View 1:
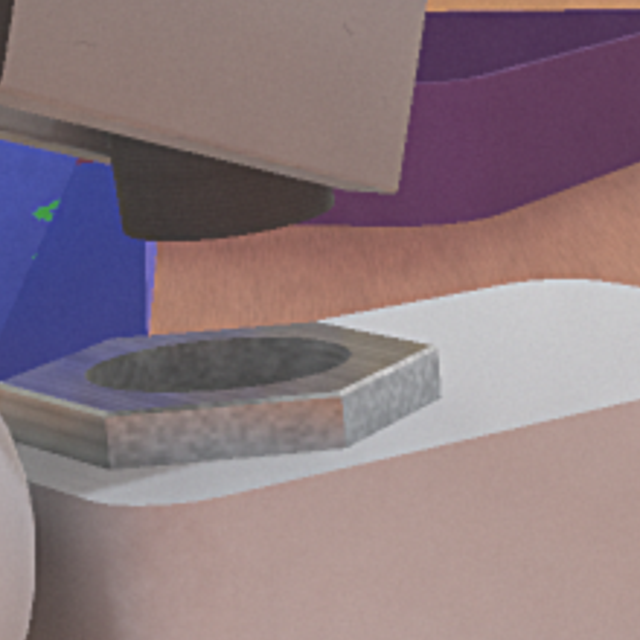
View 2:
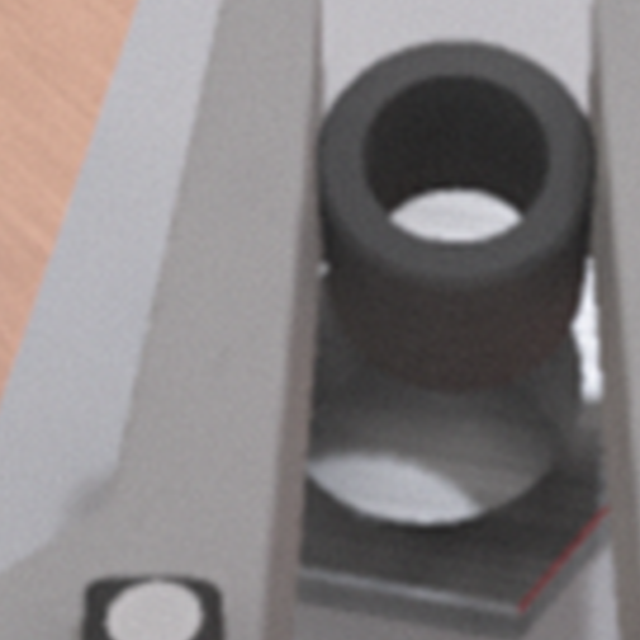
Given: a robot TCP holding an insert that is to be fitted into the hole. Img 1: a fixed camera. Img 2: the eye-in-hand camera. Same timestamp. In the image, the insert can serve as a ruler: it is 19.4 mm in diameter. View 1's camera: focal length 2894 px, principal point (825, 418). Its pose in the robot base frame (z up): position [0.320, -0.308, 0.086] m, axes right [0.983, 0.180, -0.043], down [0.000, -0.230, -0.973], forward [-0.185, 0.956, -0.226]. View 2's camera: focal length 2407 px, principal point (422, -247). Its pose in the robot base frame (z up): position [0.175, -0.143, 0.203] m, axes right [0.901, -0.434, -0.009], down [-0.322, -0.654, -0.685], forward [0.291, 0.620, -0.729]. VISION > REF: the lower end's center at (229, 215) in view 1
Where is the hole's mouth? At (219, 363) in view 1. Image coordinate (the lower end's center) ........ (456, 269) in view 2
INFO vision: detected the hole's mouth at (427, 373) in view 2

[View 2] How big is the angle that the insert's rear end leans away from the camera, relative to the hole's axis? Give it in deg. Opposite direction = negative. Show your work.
If it were straight, the insert would be seen about 31° from end-on
It's seen about 26° from end-on
Its rear end leans 31 - 26 = 5° nearer to the camera, so its lower end points further from the camera
Answer: -5
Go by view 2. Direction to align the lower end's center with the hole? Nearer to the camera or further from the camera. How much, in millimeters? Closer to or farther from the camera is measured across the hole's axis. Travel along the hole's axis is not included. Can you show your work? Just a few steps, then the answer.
View 2: lower end at (456, 269), hole at (427, 373)
View 1: lower end at (229, 215), hole at (219, 363)
Let g be the gap along the axis, d the offset away from view 2's camera, and s the offset to the right in view 2
s ≈ 2.2 mm
In view 2 it looks 7.5 mm out along the axis: 0.48 g + 0.88 d - 0.01 s = 7.5
In view 1 it looks 13.5 mm out along the axis: 0.98 g + 0.13 d - 0.15 s = 13.5
Solving: g = 14.0 mm, d = 0.9 mm
Answer: nearer, 0.9 mm
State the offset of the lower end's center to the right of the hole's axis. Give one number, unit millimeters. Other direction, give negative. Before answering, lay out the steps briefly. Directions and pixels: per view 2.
Lower end at (456, 269), hole at (427, 373)
Gap along the axis ≈ 14.0 mm
Pushed straight in, it lands at (455, 363)
Its miss has a component of 28.7 px to the right
Scale that way ≈ 12.82 px/mm
Offset = 28.7 / 12.82 = 2.2 mm
Answer: 2.2
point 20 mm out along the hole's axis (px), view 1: (199, 151)
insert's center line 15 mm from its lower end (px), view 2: (455, 172)
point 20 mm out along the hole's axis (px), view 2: (425, 236)
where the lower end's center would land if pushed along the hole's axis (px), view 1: (242, 363)
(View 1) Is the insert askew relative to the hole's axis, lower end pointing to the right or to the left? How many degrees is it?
right, 4°
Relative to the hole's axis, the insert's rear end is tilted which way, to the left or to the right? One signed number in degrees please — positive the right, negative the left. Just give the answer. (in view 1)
-4
